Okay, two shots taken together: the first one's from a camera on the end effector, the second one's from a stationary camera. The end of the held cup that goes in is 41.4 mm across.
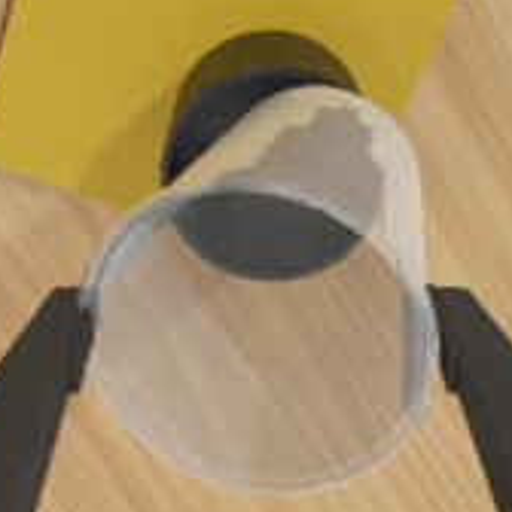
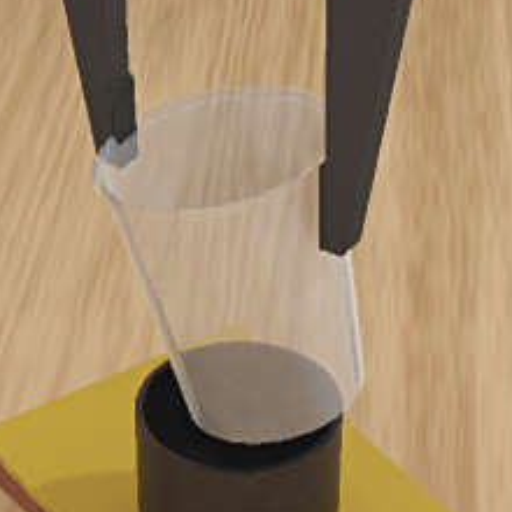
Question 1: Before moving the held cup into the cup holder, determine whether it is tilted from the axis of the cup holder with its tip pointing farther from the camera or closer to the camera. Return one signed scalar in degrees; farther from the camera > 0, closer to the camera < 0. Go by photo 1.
-1

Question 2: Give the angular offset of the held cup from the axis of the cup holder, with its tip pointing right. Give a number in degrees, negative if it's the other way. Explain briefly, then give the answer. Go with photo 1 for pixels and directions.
Tip at (318, 184)
50 mm back along its center line: (271, 301)
If it were straight, that would be at (340, 291)
The difference has a component of 70.1 px left
At about 6.22 px/mm, that's 70.1 / 6.22 = 11.3 mm
Its tail end leans asin(11.3 / 50) = 13° that way, so its tip points right
=> 13

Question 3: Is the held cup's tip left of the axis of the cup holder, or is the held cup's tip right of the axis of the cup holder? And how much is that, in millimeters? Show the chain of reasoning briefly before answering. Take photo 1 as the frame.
Tip at (318, 184), cup holder at (273, 179)
Gap along the axis ≈ 8.0 mm
Pushed straight in, it lands at (316, 171)
Its miss has a component of 43.7 px right
Scale that way ≈ 4.66 px/mm
Offset = 43.7 / 4.66 = 9.4 mm
=> right, 9.4 mm
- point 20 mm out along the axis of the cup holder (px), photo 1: (275, 214)
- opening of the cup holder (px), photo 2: (239, 405)
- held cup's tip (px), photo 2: (276, 388)
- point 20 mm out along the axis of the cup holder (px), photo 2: (239, 338)
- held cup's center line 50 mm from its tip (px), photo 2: (231, 205)
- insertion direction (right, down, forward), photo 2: [-0.07, 0.79, 0.61]
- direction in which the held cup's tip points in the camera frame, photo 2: [0.15, 0.82, 0.55]
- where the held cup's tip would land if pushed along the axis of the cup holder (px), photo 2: (276, 415)

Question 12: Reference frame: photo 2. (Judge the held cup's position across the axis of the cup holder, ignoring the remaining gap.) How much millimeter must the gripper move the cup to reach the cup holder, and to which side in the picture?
8.7 mm to the left

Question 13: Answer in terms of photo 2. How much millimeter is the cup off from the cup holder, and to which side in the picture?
8.7 mm to the right
